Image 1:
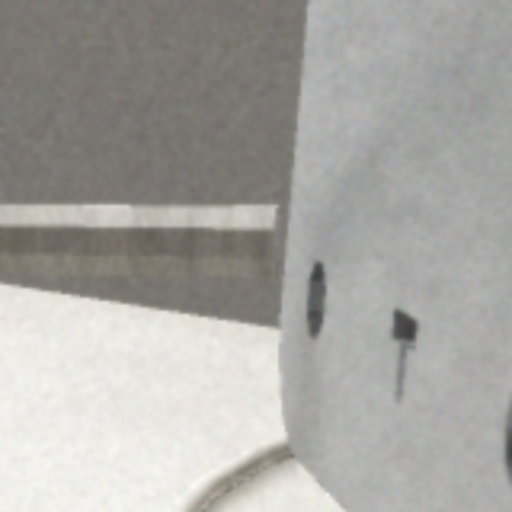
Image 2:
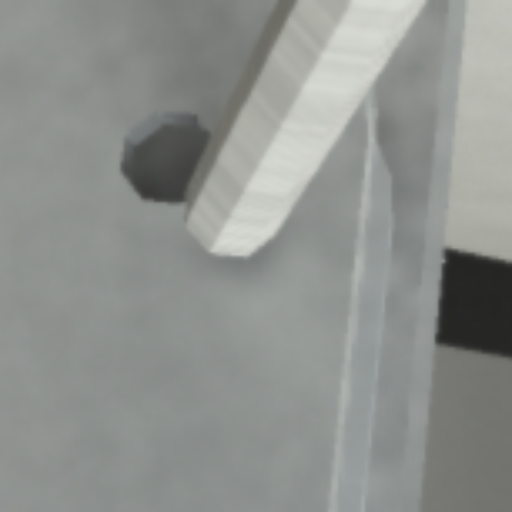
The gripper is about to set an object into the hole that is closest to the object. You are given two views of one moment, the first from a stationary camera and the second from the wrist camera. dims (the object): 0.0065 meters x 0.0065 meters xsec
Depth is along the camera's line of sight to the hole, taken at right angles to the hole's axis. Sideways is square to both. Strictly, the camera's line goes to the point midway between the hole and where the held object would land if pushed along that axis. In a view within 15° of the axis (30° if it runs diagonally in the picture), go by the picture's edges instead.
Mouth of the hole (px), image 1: (316, 300)
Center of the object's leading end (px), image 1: (277, 242)
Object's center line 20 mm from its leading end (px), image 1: (68, 239)
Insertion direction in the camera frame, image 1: [0.99, 0.11, 0.09]
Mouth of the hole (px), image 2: (168, 156)
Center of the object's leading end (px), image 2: (230, 211)
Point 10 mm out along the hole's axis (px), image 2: (144, 115)
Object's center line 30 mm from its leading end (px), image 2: (323, 46)
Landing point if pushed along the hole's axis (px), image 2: (236, 221)
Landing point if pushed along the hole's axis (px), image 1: (307, 245)
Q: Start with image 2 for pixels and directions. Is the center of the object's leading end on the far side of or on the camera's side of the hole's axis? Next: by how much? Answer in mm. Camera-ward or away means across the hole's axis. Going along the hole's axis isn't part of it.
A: Camera's side, 6.8 mm
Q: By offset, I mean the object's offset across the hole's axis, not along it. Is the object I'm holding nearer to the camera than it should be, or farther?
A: It's nearer than it should be.
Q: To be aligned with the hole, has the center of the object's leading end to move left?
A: Yes
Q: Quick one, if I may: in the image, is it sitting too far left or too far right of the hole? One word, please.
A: right
